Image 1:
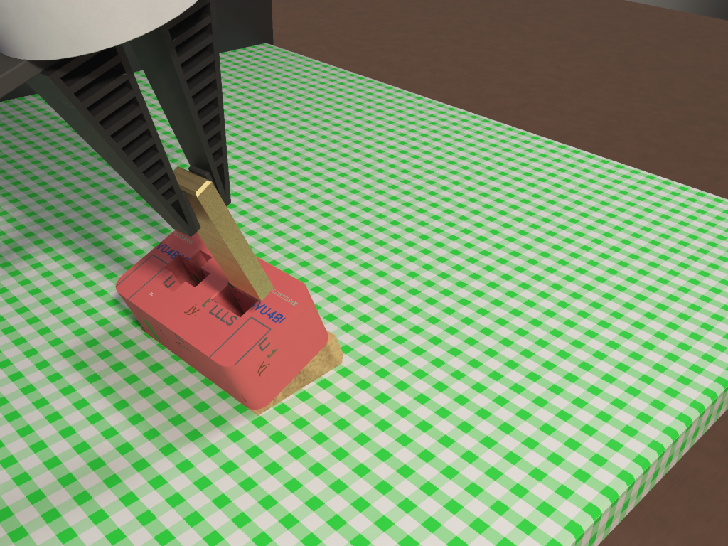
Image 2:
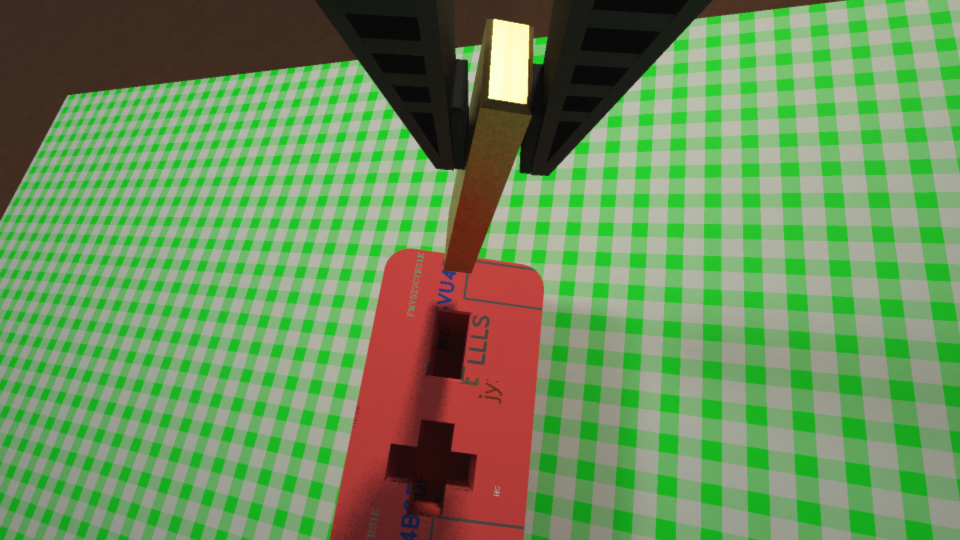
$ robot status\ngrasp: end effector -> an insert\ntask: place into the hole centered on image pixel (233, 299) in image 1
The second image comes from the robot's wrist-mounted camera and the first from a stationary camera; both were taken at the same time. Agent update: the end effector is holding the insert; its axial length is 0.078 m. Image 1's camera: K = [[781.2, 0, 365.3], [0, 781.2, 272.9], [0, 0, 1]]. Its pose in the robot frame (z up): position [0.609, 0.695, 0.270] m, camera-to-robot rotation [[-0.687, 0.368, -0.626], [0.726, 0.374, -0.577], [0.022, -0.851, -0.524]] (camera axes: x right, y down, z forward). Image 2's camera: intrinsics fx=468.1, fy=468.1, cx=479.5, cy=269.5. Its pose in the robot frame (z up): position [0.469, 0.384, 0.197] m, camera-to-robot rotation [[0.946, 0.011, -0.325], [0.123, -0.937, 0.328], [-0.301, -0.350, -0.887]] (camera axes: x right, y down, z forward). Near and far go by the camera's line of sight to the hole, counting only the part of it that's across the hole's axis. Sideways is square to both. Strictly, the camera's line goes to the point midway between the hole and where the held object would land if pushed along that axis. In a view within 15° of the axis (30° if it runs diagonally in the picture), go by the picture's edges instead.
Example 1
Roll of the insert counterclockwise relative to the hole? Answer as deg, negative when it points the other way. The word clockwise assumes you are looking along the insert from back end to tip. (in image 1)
3
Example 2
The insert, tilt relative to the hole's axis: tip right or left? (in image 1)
right
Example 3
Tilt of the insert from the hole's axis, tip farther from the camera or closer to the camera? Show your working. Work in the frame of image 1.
If it were straight, the insert would be seen about 46° from end-on
It's seen about 41° from end-on
Its back end leans 46 - 41 = 5° closer to the camera, so its tip points farther from the camera
Answer: farther
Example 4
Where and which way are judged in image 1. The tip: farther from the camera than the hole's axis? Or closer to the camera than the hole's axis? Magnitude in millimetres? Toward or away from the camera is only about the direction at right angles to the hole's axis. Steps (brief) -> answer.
Tip at (253, 287), hole at (233, 299)
Gap along the axis ≈ 26.0 mm
Pushed straight in, it lands at (270, 320)
Its miss has a component of 35.8 px closer to the camera
Scale that way ≈ 1.37 px/mm
Offset = 35.8 / 1.37 = 26.1 mm
Answer: 26.1 mm closer
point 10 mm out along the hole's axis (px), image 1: (226, 287)
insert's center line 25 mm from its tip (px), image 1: (234, 256)
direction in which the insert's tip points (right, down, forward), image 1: [0.24, 0.58, 0.78]
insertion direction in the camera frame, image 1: [0.23, 0.65, 0.72]
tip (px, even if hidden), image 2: (459, 244)
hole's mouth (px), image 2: (449, 344)
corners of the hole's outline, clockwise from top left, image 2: (438, 310), (470, 314), (461, 379), (427, 375)
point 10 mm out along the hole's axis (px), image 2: (449, 339)
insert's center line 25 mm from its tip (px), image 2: (469, 206)
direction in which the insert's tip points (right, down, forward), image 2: [-0.15, 0.37, 0.92]
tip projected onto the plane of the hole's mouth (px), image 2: (457, 269)
